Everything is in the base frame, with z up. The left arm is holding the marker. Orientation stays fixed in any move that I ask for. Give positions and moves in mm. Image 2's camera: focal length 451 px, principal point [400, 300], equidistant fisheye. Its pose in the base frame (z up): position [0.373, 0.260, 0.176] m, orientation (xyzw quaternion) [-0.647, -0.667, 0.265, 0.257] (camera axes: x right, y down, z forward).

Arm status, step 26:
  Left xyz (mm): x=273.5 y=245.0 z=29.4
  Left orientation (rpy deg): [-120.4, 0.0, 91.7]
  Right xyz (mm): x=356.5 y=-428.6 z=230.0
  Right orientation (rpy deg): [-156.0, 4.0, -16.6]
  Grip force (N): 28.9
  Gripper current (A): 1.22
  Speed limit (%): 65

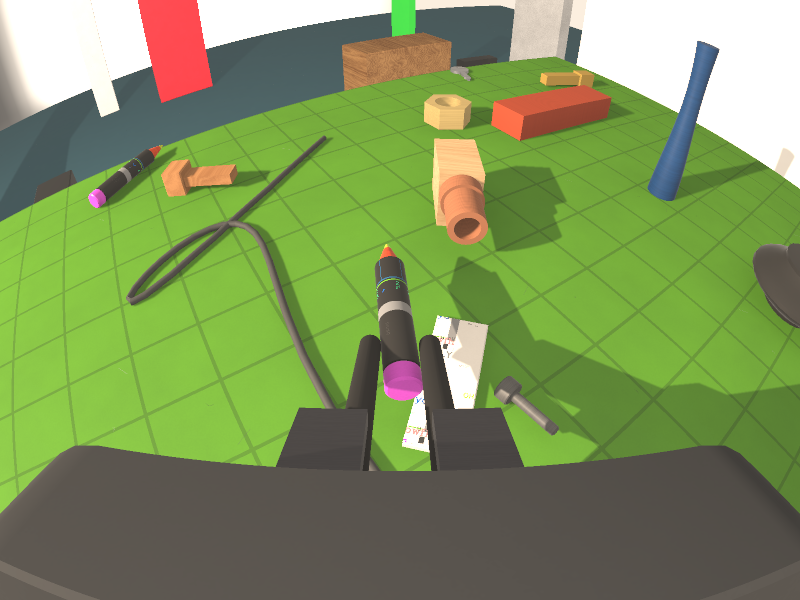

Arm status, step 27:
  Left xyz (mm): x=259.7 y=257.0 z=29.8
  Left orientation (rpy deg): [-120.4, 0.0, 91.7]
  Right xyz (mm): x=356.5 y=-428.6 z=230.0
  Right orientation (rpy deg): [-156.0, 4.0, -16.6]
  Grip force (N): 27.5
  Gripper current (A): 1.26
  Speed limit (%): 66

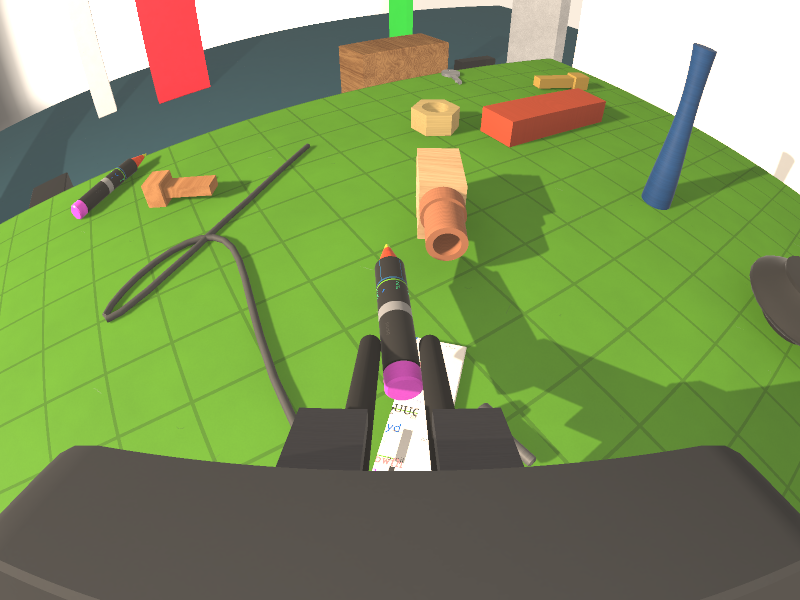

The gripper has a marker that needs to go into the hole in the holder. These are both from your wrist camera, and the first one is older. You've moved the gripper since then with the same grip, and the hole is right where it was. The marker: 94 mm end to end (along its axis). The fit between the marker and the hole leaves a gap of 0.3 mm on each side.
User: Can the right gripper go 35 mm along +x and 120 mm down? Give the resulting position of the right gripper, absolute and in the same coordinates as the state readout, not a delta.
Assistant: x=391.5 y=-428.6 z=110.0
